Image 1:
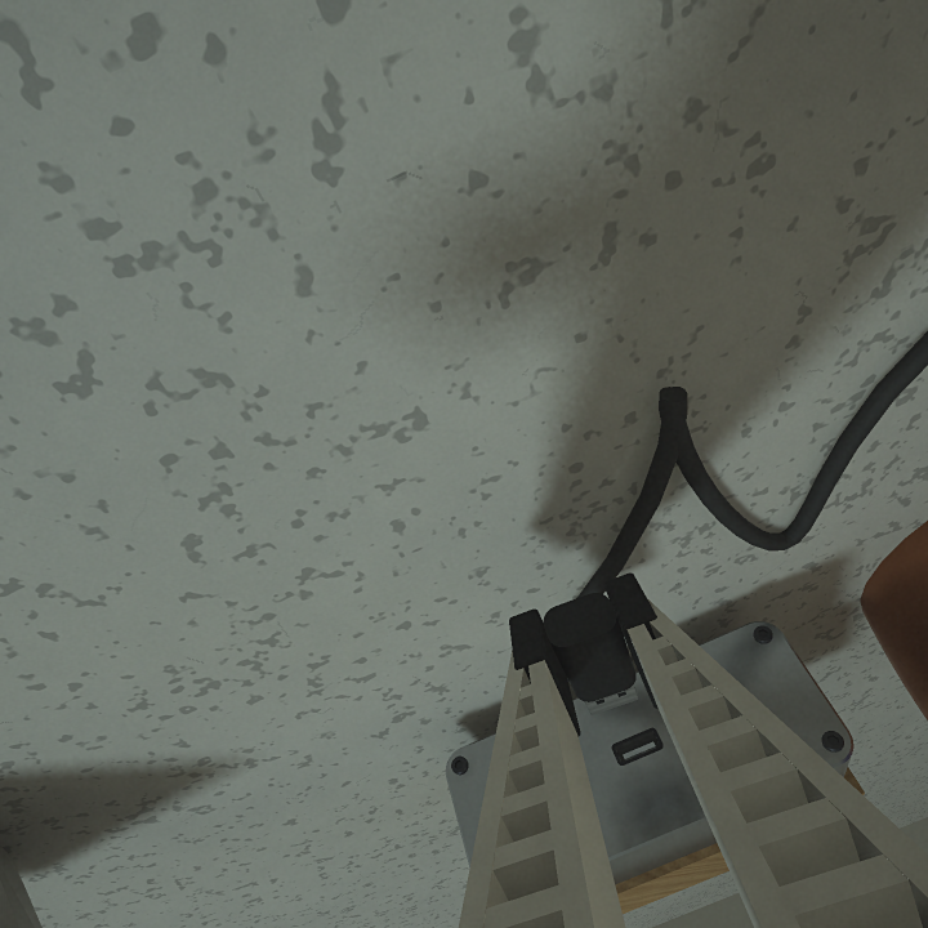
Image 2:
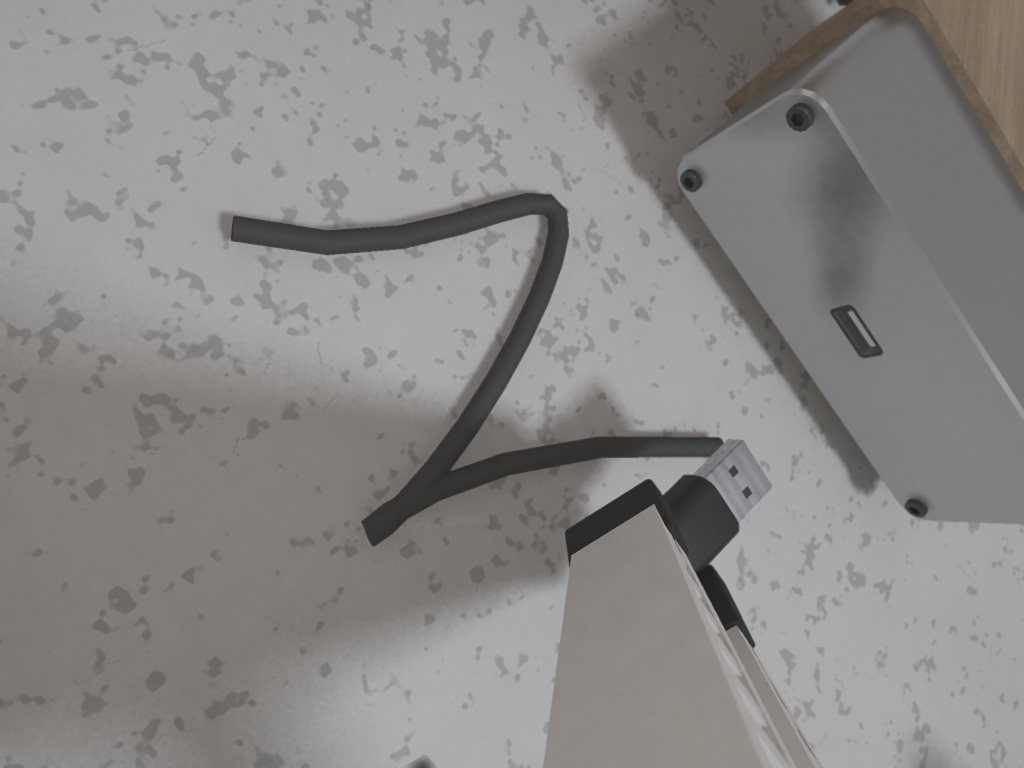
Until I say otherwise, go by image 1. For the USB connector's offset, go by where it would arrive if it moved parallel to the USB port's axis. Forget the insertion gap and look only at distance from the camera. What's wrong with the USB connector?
Too close to the camera.
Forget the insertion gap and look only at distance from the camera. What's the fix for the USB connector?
Move it away from the camera.
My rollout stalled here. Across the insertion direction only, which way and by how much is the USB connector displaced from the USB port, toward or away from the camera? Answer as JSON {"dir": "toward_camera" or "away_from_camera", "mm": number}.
{"dir": "toward_camera", "mm": 0.7}
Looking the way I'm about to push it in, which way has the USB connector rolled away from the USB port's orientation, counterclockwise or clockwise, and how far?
Clockwise, 4°.
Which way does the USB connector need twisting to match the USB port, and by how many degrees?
Counterclockwise, 4°
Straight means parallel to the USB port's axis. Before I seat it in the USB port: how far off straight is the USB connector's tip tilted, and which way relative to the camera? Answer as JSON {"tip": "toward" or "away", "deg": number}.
{"tip": "toward", "deg": 4}
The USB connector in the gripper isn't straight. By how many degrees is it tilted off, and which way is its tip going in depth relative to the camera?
4°, tip toward the camera
